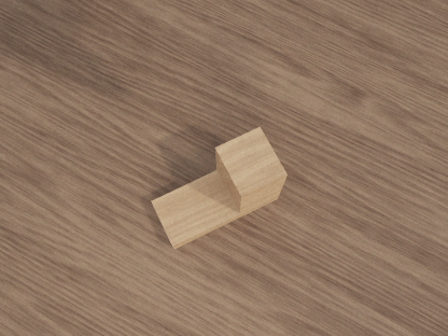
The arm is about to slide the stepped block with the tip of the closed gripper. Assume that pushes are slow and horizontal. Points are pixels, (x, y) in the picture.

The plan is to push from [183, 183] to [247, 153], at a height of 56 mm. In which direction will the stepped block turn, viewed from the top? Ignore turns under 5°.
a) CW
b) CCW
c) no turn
a
